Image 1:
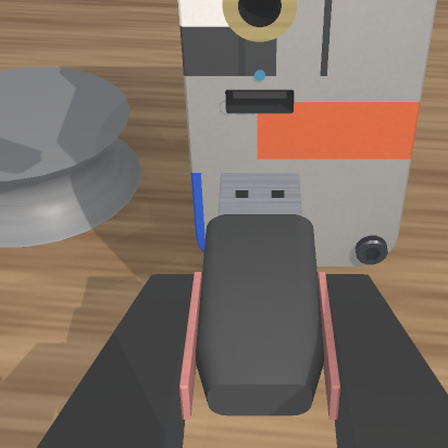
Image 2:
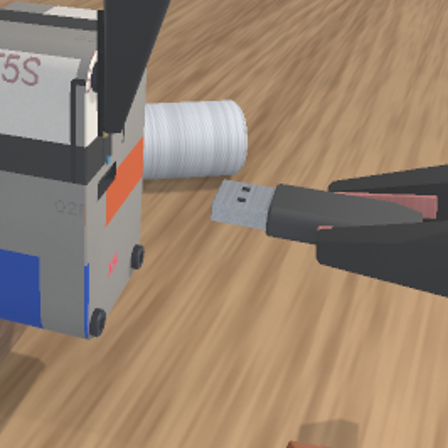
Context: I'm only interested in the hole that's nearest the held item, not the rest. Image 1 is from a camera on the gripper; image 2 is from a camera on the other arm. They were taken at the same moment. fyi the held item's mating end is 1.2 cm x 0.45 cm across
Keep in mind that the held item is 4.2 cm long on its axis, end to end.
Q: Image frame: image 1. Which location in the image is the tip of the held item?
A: (259, 184)
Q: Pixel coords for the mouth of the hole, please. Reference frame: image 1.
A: (259, 101)
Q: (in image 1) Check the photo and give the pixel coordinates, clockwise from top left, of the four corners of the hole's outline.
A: (225, 89), (294, 89), (293, 113), (226, 113)
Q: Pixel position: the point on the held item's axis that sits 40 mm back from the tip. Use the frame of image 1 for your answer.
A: (259, 384)
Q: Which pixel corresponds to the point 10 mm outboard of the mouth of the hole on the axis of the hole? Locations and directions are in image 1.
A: (259, 130)
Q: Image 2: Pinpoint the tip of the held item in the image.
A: (217, 199)
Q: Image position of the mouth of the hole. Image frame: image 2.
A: (107, 180)
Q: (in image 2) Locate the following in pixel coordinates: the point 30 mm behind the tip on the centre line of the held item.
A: (358, 223)
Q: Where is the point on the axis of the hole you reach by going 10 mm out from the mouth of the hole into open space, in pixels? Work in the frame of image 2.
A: (148, 187)
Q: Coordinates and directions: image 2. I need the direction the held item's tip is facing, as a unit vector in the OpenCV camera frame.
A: [-0.94, -0.16, 0.29]
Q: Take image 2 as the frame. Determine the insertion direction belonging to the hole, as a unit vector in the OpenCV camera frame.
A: [-0.94, -0.16, 0.29]
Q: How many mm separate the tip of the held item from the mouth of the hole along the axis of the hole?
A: 25.6 mm
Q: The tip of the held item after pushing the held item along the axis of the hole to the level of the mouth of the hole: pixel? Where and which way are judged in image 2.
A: (107, 180)
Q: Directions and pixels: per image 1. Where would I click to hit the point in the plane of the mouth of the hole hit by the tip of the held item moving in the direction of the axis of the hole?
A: (259, 101)
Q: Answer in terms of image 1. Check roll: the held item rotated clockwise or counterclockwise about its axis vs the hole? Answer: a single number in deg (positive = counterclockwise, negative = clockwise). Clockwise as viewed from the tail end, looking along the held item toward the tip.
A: 0
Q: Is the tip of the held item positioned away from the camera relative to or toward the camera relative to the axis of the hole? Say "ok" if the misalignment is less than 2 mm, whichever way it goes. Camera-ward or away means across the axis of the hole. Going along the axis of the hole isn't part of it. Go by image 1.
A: ok
